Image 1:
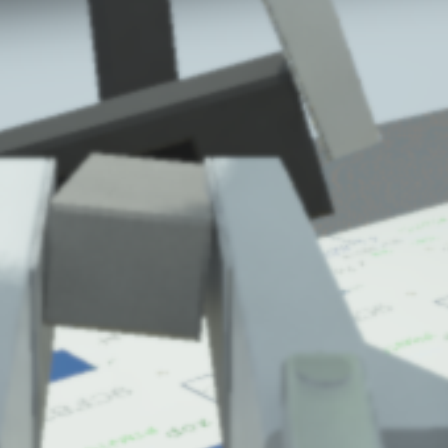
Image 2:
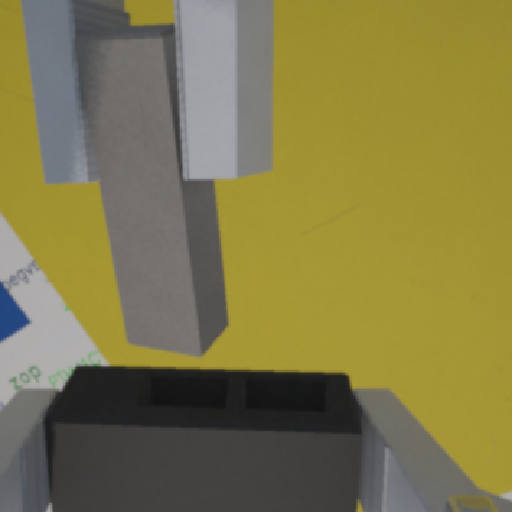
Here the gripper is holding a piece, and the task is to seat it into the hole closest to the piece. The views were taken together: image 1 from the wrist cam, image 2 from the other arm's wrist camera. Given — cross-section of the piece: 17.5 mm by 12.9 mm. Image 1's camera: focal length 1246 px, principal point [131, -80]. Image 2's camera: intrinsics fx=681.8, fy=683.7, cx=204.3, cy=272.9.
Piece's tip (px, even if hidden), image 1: [144, 201]
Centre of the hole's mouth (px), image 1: [150, 194]
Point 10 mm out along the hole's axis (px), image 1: [145, 211]
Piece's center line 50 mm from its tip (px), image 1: [129, 254]
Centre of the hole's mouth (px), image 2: [186, 389]
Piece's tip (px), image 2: [179, 336]
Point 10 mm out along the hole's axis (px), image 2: [184, 348]
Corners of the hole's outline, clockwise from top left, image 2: [150, 373], [229, 375], [225, 406], [139, 403]
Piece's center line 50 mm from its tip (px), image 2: [145, 97]
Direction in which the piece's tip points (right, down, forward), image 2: [0.10, 0.89, 0.44]
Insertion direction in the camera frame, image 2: [0.01, 0.94, 0.33]
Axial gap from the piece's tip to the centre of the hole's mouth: 0.0138 m
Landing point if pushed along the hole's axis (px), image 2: [180, 394]
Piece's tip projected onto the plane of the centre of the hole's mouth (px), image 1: [150, 179]
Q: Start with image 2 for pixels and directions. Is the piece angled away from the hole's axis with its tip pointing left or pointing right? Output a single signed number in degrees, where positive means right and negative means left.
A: +5.4
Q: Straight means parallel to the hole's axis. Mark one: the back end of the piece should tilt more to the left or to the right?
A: right
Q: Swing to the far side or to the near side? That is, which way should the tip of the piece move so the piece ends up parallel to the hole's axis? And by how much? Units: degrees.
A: Near side, 6.4°
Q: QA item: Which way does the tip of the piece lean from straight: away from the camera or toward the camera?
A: The tip leans 6.4° away from the camera.
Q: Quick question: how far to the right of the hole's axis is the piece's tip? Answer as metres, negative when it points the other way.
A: -0.0012
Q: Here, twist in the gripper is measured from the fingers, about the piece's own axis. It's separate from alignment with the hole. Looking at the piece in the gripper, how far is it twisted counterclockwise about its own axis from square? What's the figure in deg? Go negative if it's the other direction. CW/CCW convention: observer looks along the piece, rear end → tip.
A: -5.8
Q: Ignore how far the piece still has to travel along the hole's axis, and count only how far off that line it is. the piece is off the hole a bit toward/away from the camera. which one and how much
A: toward, 2.4 mm
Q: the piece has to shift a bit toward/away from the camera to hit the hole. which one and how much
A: away, 2.4 mm
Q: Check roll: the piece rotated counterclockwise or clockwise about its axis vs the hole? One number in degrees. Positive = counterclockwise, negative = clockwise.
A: -21.6
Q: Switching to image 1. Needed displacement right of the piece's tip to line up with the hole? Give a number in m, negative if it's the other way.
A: -0.0001
